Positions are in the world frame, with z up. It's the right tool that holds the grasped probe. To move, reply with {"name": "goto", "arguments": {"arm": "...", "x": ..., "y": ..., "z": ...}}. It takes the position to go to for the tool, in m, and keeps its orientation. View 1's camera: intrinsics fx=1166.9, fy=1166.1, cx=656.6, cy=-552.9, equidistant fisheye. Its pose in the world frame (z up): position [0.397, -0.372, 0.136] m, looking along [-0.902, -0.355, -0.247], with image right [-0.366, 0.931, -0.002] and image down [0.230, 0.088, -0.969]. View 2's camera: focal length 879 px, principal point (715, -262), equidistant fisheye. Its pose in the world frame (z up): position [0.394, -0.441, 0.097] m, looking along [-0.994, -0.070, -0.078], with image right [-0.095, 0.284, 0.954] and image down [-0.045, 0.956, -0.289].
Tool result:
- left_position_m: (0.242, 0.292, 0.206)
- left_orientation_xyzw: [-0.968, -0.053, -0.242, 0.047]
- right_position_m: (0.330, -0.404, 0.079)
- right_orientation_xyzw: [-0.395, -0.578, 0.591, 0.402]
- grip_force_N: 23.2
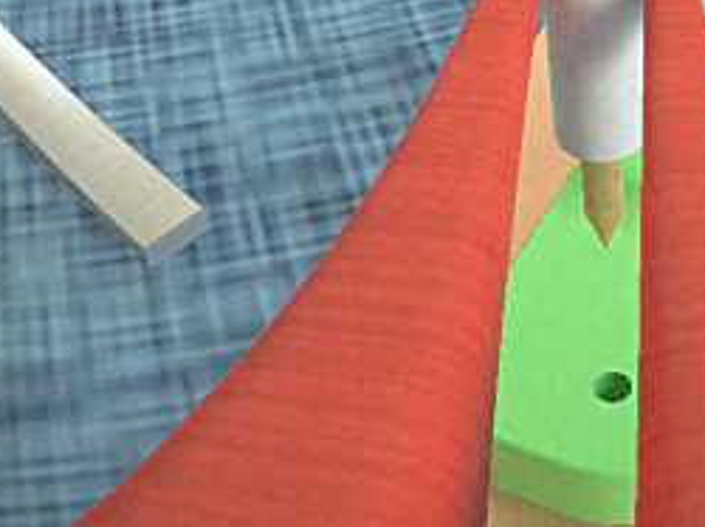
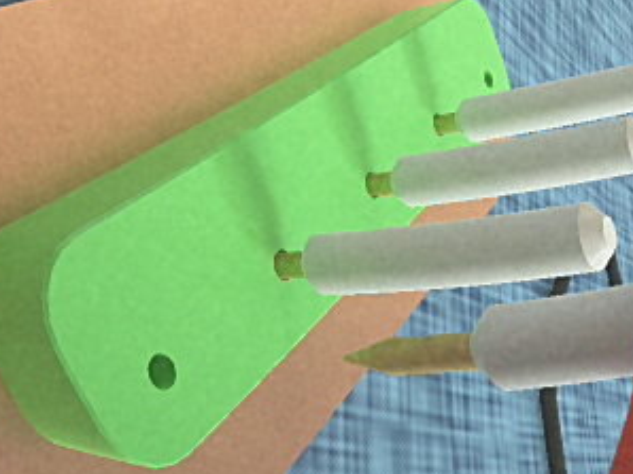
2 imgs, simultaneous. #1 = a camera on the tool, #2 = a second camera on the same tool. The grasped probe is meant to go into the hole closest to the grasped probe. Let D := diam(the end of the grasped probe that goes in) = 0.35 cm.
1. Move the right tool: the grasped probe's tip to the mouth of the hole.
{"name": "goto", "arguments": {"arm": "right", "x": 0.333, "y": -0.403, "z": 0.056}}
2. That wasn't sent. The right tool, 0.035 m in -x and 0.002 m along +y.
{"name": "goto", "arguments": {"arm": "right", "x": 0.295, "y": -0.402, "z": 0.079}}
